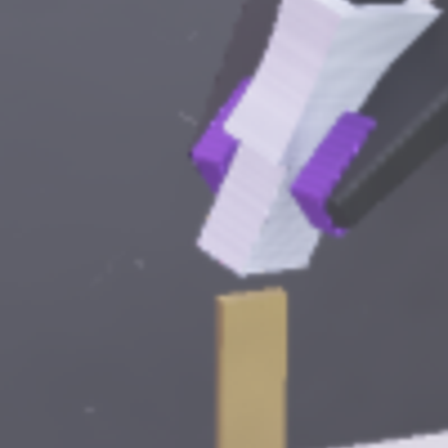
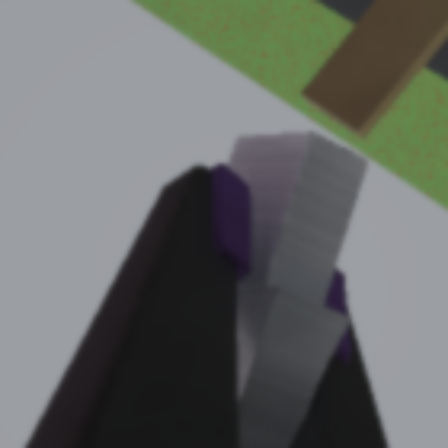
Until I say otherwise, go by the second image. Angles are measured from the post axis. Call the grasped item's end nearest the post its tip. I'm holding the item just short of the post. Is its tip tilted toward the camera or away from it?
Away from the camera.
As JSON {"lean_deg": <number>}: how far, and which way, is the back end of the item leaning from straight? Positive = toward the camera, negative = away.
{"lean_deg": 6}
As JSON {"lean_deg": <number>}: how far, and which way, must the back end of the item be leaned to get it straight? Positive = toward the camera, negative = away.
{"lean_deg": -6}
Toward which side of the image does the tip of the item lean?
Left
